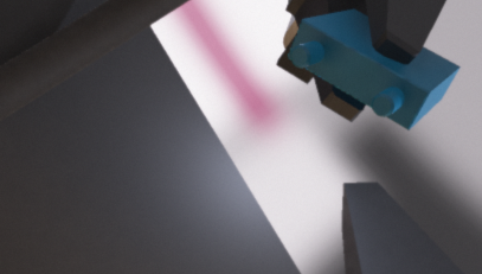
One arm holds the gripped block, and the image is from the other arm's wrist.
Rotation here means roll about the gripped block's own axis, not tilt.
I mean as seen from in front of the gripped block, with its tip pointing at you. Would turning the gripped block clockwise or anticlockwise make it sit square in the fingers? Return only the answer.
Clockwise
